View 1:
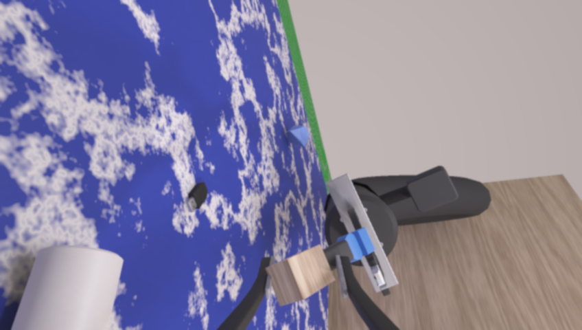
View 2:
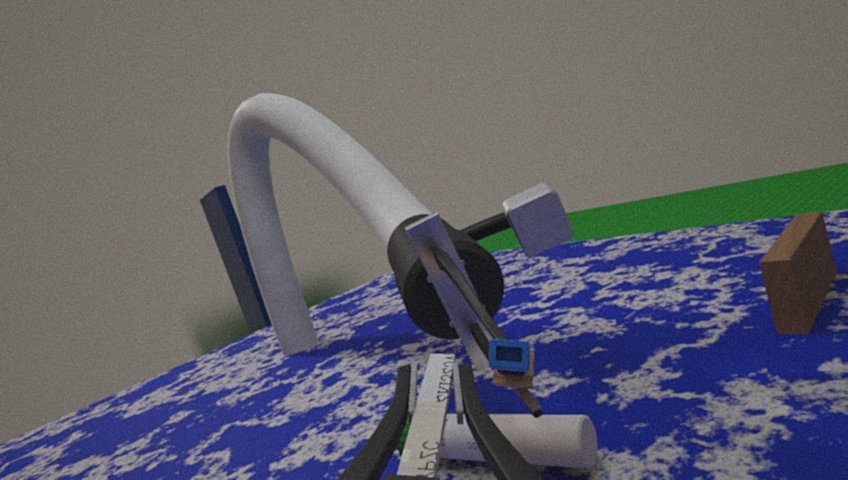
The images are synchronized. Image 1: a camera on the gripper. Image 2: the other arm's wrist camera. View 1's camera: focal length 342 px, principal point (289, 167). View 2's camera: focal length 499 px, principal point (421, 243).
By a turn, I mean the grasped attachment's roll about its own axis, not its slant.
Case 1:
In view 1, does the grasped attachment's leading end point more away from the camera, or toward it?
away
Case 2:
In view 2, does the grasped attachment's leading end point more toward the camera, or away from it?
toward
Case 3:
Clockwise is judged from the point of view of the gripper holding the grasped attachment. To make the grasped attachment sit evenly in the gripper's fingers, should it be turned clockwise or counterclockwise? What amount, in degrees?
clockwise, 28.5°
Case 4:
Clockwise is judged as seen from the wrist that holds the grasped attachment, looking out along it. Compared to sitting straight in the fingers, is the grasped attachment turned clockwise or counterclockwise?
counterclockwise
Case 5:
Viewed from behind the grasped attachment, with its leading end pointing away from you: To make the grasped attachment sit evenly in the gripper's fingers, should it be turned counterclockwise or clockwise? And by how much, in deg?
clockwise, 28.5°
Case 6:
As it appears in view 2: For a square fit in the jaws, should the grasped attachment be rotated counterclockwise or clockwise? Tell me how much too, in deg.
counterclockwise, 28.5°
